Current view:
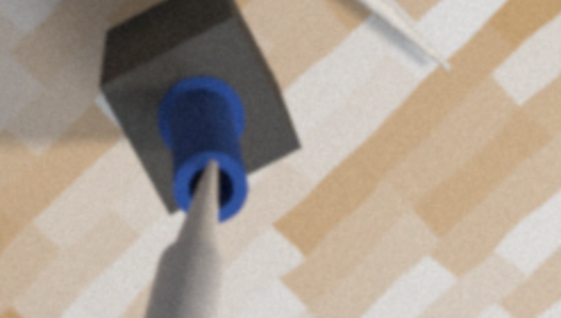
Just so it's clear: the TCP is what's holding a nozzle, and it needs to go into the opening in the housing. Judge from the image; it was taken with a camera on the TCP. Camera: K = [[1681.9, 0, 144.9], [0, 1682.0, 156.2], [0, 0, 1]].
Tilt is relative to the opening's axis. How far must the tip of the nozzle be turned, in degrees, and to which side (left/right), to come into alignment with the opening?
6 degrees, left

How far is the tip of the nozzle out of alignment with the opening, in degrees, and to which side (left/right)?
6 degrees, right

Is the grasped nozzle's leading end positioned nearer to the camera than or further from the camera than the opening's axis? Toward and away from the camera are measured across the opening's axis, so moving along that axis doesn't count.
Nearer

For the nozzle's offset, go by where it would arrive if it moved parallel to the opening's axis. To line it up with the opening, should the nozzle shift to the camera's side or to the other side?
the other side

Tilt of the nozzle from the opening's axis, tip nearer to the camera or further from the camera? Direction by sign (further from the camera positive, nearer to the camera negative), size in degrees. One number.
-1
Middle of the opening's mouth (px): (211, 188)
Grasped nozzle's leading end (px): (212, 164)
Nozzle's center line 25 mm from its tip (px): (201, 219)
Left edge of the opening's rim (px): (188, 191)
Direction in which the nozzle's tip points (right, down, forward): [0.10, -0.28, 0.96]
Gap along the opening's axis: 1 mm
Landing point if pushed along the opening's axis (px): (212, 161)
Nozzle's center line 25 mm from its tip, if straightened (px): (220, 213)
